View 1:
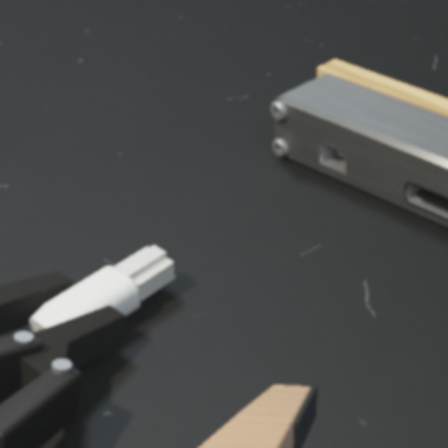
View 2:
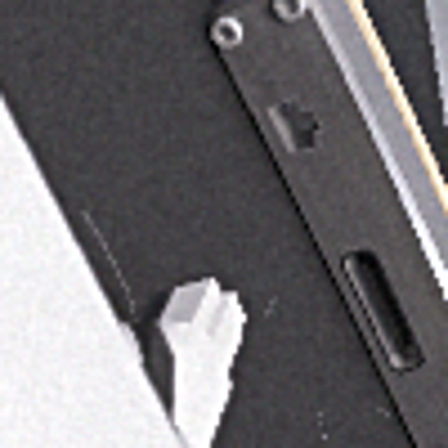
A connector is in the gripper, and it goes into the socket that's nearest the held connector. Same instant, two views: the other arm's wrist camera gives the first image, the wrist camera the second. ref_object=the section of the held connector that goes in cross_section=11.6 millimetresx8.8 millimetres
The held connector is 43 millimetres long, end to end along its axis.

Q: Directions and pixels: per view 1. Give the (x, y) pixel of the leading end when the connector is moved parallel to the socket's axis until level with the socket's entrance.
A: [332, 162]

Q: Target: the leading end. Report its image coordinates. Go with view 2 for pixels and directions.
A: [209, 311]

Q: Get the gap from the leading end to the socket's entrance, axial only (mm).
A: 82

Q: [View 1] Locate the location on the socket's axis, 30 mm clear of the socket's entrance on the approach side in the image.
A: [276, 192]

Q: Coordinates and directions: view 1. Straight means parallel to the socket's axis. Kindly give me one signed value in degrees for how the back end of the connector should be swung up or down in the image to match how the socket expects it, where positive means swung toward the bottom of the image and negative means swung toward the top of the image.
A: -2.3°

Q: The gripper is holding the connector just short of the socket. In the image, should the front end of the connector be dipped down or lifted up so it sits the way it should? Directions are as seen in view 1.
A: down

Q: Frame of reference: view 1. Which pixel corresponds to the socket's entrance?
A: [332, 160]

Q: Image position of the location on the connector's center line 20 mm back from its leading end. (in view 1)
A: [110, 294]

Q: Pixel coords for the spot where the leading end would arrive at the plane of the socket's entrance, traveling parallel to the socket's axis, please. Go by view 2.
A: [289, 128]

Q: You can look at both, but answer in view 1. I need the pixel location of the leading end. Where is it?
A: [161, 262]

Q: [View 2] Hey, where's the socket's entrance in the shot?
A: [293, 127]

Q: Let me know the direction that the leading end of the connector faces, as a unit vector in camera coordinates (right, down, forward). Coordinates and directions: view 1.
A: [0.58, -0.44, 0.68]

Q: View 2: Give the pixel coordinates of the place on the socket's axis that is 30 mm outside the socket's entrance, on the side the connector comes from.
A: [270, 180]

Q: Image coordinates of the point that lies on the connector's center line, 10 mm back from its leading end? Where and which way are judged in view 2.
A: [194, 345]

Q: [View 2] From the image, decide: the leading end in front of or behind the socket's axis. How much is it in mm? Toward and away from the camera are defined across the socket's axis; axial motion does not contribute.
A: 1 mm behind
